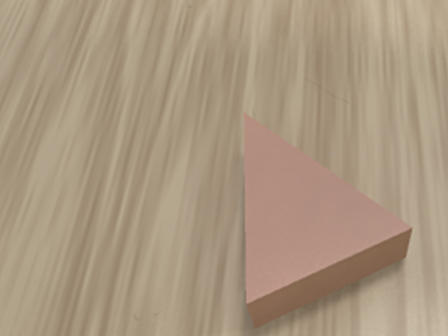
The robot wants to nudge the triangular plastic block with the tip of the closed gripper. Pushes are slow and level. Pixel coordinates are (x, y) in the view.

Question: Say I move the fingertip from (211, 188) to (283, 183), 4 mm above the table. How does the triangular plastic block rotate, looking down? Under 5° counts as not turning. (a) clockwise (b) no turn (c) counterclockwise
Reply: a
